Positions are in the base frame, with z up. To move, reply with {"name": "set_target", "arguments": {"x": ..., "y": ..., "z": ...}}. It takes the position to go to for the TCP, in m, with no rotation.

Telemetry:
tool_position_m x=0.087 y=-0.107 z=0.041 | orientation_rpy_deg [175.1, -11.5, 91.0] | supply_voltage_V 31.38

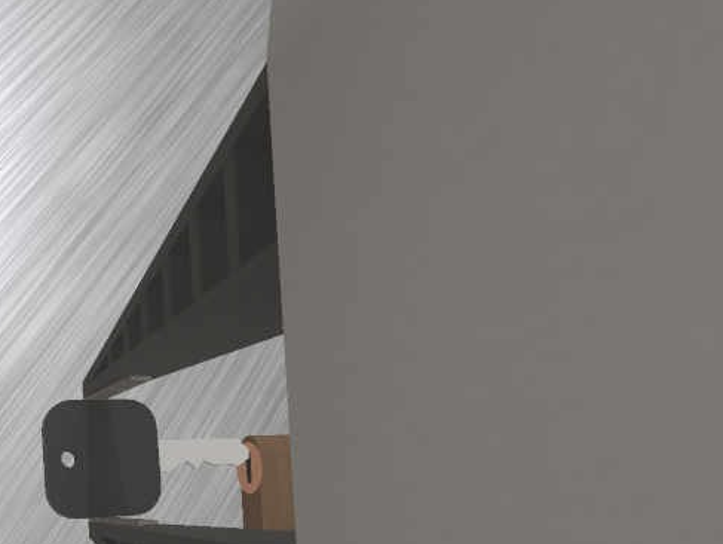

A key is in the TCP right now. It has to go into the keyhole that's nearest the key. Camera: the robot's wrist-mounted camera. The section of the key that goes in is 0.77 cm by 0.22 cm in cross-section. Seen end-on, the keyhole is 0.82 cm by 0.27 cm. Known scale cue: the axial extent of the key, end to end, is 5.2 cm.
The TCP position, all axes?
x=0.087 y=-0.107 z=0.041
